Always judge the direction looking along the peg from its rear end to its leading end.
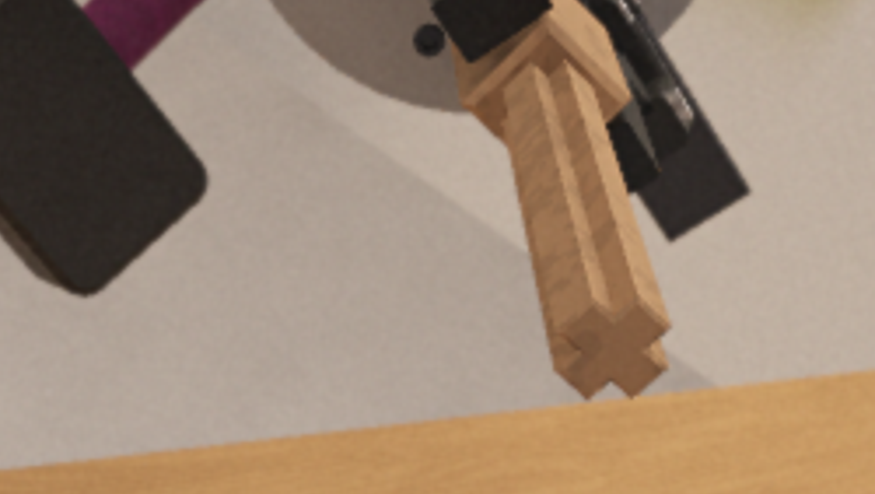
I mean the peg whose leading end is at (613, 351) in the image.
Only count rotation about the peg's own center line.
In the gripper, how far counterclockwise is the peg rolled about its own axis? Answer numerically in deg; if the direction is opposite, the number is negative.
-11.6
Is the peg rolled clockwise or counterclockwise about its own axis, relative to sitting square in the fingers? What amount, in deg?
Clockwise, 11.6°
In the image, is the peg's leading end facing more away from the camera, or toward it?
Toward
